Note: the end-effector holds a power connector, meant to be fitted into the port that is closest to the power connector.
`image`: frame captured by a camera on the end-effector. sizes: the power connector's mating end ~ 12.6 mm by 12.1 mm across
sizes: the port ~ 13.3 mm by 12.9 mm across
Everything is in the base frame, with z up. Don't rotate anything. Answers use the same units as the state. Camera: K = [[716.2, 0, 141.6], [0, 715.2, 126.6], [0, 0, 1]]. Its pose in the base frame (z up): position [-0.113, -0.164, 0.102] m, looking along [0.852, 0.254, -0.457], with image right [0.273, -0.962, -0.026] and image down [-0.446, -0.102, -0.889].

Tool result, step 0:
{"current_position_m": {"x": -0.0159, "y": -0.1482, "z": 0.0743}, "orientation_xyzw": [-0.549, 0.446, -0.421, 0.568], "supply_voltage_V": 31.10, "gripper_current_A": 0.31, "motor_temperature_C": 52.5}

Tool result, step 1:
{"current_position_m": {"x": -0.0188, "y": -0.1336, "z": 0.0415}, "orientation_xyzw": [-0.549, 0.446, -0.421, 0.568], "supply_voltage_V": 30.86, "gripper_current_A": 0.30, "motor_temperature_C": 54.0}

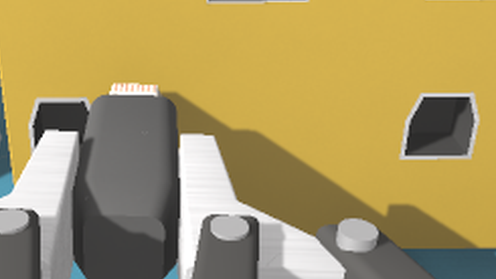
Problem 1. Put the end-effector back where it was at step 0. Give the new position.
{"x": -0.0159, "y": -0.1482, "z": 0.0743}
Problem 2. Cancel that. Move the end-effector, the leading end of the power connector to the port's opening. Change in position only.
{"x": -0.0012, "y": 0.0150, "z": -0.0052}
